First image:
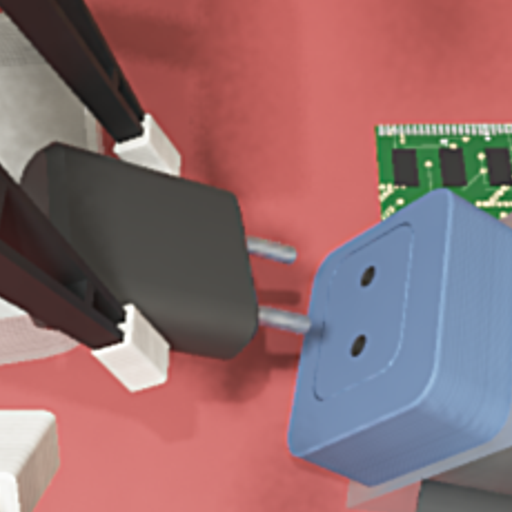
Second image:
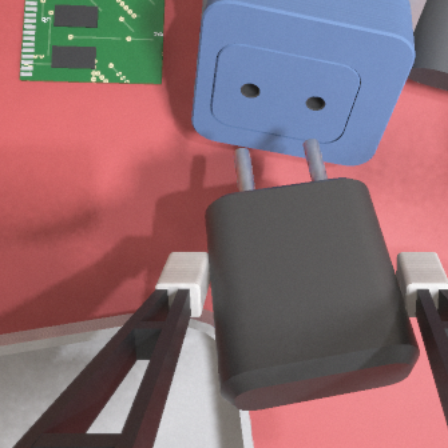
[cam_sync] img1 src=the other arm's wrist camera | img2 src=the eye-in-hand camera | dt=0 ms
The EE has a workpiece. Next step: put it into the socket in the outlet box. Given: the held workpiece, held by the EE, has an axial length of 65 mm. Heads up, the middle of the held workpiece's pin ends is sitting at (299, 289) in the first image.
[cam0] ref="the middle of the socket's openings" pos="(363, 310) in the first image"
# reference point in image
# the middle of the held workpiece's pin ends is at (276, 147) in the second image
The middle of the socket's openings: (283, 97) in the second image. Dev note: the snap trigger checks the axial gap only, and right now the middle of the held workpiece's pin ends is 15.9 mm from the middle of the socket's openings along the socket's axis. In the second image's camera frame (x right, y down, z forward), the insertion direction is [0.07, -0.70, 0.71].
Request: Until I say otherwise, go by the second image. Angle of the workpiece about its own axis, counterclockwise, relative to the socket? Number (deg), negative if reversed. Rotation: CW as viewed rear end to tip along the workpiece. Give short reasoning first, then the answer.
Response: Across its tip, its midline runs from (233, 152) to (317, 141)
Matched to the socket, that would run from (233, 147) to (316, 147)
So it's rolled about 11° counterclockwise
=> 11
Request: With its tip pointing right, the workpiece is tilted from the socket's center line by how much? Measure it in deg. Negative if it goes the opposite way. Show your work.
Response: Tip at (276, 147)
50 mm back along its center line: (310, 318)
If it were straight, that would be at (252, 317)
The difference has a component of 58.1 px right
At about 4.64 px/mm, that's 58.1 / 4.64 = 12.5 mm
Its rear end leans asin(12.5 / 50) = 14° that way, so its tip points left
=> -14
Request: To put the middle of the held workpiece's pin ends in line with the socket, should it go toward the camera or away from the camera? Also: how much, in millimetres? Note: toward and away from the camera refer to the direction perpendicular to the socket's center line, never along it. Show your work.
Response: The second image: tip at (276, 147), socket at (283, 97)
The first image: tip at (299, 289), socket at (363, 310)
Let g be the gap along the axis, d the offset away from the second image's camera, and s the offset to the right in the second image
s ≈ 0.0 mm
In the second image it looks 13.7 mm out along the axis: 0.68 g + 0.73 d = 13.7
In the first image it looks 2.5 mm across the axis (down is positive): 0.64 d + 0.77 s = 2.5
Solving: g = 16.0 mm, d = 3.9 mm
=> toward, 3.9 mm
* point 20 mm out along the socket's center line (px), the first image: (295, 275)
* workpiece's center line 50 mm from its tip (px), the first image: (103, 244)
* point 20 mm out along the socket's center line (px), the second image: (275, 148)
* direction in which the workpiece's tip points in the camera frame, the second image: [-0.18, -0.71, 0.68]
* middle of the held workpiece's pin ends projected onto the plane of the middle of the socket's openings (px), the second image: (281, 107)
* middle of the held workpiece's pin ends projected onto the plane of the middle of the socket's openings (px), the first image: (352, 316)
